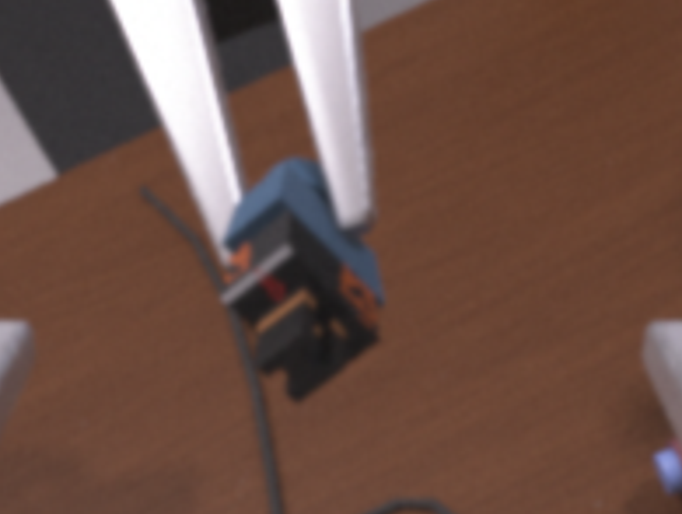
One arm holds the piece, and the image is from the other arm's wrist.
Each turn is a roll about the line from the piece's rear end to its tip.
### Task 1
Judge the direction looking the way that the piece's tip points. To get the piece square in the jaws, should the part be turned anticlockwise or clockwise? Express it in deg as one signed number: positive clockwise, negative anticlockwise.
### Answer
-19.6
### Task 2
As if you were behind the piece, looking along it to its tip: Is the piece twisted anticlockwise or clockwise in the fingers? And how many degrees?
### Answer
19.6° clockwise
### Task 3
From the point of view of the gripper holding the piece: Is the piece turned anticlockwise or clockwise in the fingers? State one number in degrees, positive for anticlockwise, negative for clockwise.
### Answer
-19.6
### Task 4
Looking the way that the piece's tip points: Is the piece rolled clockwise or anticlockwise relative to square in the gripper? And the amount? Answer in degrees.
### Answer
19.6° clockwise
